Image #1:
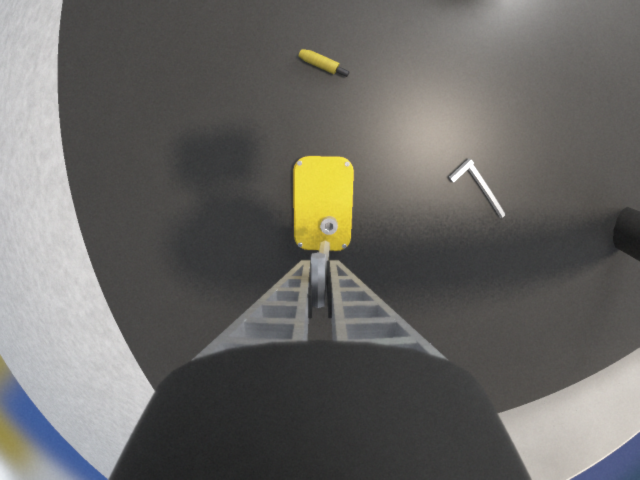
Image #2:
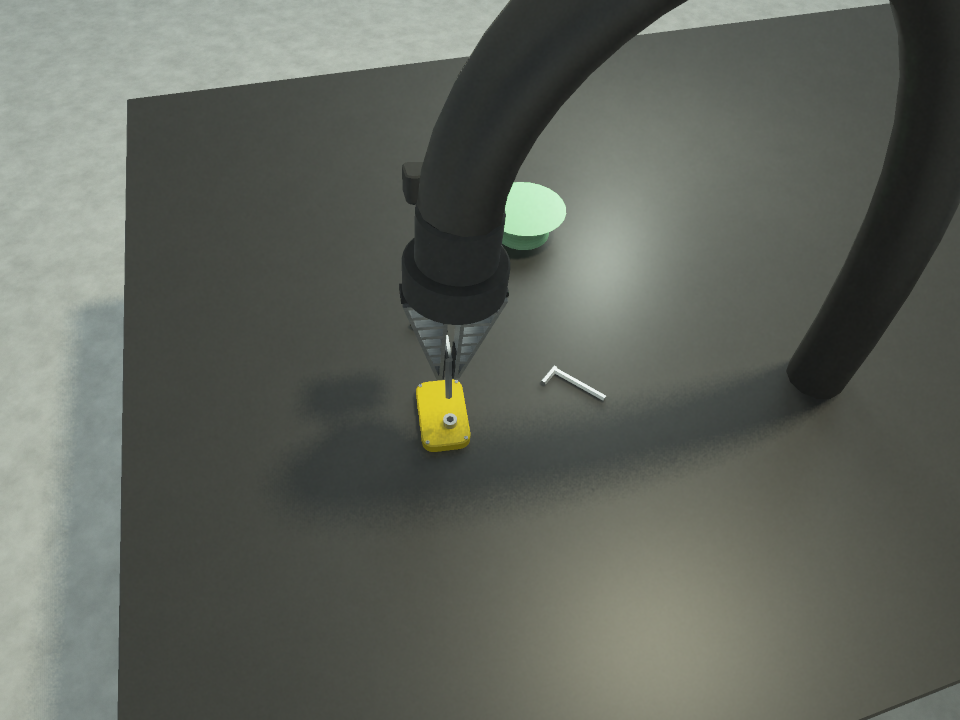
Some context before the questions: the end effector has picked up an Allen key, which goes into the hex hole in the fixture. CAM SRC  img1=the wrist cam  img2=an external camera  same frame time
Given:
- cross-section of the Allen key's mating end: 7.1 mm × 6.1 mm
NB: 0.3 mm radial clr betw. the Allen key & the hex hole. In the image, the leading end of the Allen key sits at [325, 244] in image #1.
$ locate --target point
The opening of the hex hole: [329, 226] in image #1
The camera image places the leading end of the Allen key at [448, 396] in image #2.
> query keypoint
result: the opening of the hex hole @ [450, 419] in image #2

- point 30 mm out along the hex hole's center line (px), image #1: [327, 238]
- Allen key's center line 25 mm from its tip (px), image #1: [323, 260]
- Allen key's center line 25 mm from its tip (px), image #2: [448, 382]
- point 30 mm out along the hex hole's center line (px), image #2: [450, 402]
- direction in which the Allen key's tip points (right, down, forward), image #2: [-0.03, 0.58, 0.81]
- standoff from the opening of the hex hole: 41.5 mm
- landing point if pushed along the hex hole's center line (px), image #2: [448, 419]
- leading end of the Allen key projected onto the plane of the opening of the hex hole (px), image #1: [327, 227]

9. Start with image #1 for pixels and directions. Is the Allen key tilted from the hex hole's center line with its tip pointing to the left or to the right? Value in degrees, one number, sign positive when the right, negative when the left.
0

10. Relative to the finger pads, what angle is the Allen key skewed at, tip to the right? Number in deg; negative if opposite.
4

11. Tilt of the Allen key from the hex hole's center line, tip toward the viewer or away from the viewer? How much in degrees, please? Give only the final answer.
toward, 3°

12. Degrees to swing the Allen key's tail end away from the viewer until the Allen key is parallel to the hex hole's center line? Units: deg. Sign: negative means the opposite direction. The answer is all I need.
-3

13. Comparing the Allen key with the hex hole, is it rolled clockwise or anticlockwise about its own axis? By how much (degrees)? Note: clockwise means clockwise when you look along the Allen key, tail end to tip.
Unclear from this view: probably between 15° clockwise and 14° anticlockwise. A closer look or another angle would help.

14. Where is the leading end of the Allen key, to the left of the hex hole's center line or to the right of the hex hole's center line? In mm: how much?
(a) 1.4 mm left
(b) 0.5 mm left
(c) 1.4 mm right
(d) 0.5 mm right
a

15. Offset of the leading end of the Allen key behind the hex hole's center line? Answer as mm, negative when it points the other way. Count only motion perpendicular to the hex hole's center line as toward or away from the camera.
0.9

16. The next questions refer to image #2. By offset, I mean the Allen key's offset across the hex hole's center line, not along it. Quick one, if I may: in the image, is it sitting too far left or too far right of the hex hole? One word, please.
left

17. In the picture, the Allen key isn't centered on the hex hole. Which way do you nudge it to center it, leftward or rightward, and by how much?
Rightward, 1.4 mm
